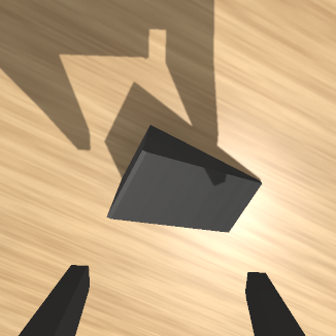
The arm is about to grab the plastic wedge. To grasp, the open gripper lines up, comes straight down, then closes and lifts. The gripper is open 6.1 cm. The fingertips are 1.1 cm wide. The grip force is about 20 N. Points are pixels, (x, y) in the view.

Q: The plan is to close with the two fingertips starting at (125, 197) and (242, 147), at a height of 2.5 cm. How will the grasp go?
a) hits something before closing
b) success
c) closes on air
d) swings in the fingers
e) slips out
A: a
